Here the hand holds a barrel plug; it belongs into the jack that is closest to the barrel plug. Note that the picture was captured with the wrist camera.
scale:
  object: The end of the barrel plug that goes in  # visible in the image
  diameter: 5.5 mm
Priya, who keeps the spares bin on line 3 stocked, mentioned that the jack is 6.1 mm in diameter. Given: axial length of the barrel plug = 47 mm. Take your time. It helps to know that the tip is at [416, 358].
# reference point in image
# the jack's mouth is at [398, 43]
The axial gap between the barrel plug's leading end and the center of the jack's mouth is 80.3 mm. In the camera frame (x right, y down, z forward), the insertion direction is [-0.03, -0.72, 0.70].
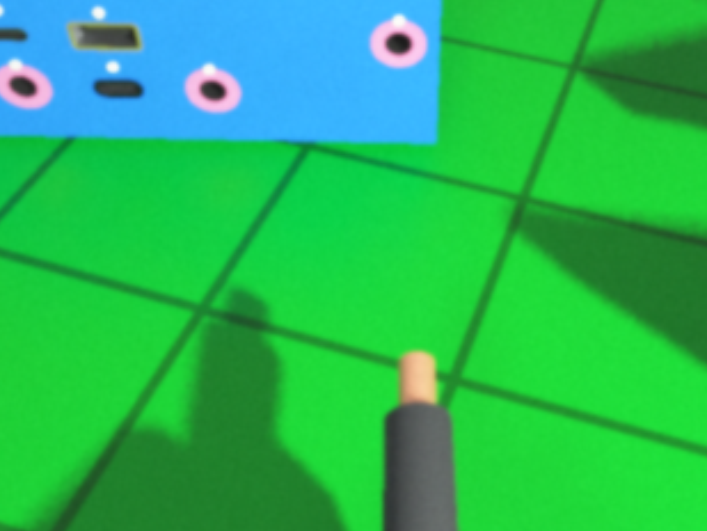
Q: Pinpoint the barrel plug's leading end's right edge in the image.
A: [428, 358]

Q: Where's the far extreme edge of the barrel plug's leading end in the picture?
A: [415, 366]

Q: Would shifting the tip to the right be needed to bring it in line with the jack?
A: no

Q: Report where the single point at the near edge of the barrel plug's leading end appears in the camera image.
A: [416, 351]

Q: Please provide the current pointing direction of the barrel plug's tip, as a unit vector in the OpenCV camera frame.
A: [-0.06, -0.72, 0.70]

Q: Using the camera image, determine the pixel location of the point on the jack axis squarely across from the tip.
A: [386, 358]

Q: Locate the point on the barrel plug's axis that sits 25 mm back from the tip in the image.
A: [420, 511]

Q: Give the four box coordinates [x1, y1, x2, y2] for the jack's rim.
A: [384, 31, 413, 55]

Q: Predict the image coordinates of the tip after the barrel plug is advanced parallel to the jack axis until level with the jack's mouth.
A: [419, 45]
